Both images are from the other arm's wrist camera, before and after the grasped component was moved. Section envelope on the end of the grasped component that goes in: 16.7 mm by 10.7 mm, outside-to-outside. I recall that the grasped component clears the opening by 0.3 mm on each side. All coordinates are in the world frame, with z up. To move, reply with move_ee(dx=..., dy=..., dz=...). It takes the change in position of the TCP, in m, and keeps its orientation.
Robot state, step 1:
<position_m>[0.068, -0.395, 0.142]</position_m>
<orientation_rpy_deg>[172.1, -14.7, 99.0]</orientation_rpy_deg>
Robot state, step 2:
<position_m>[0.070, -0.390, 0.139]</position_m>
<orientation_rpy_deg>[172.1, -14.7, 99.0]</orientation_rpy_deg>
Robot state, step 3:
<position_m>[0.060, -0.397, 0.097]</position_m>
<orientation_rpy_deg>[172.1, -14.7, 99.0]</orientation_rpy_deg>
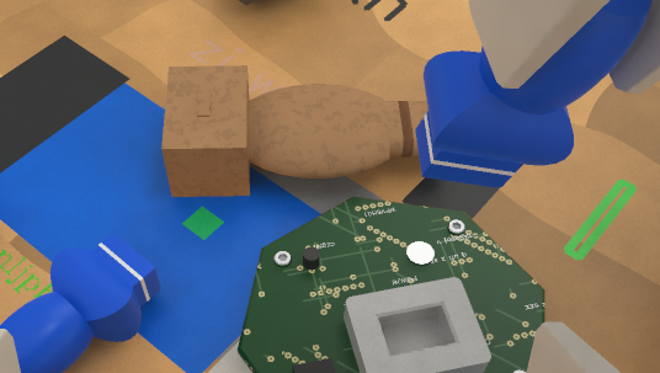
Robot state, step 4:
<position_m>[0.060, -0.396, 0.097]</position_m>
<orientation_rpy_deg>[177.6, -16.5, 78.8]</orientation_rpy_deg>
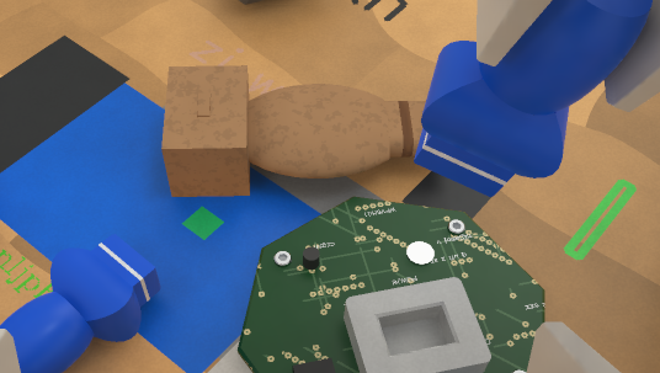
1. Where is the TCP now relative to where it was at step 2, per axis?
[-0.010, -0.006, -0.042]
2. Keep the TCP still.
move_ee(dx=0.000, dy=0.000, dz=0.000)
